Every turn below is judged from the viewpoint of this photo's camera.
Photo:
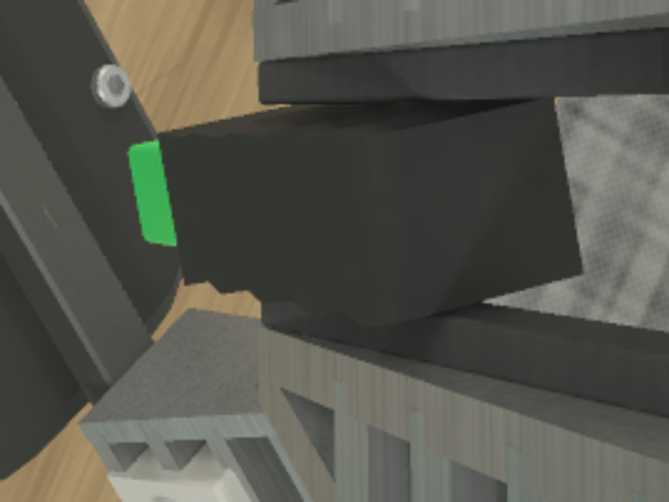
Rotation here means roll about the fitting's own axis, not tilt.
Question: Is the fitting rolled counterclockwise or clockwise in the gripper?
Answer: counterclockwise
